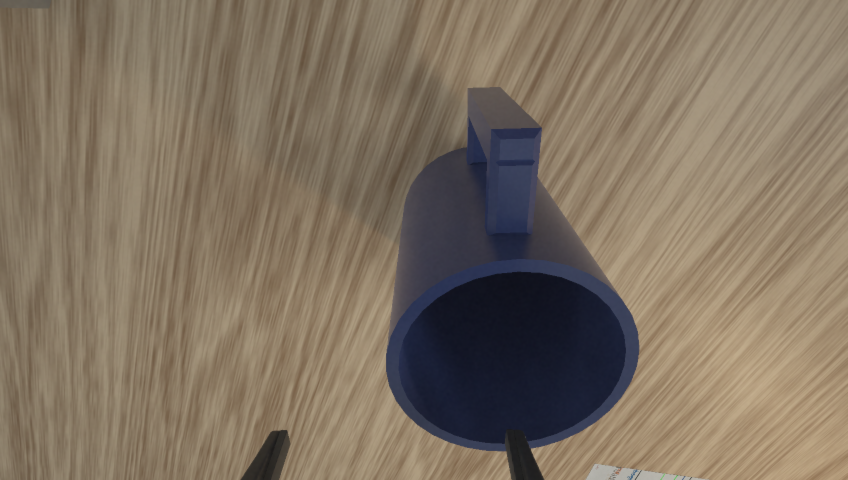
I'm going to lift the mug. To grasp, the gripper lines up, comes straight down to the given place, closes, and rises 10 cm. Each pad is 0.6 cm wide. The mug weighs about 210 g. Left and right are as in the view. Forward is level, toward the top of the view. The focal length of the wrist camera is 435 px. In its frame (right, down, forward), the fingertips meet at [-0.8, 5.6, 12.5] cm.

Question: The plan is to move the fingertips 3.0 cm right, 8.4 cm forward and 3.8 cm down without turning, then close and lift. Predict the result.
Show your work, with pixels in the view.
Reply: Open fingertips: [393, 112] and [617, 110]
Their height above the table: 6.6 cm
Way in: clear.
The fingers overlap it by 2.2 cm from their tips.
Width at the pads: 1.1 cm
Once gripped, the pads press on it head-on.
Weight: about 210 g
Center of mass: [486, 248], 5.4 cm horizontally from the middle of where it's gripped
The pads can hold that.
Answer: It's held firmly, and lifts cleanly.

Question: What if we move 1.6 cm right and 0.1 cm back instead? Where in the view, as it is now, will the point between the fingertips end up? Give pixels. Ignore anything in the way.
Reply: [451, 437]

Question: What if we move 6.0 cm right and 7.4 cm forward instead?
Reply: [673, 195]

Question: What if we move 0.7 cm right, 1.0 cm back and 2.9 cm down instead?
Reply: [423, 386]

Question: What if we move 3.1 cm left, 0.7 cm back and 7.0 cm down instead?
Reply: [336, 309]
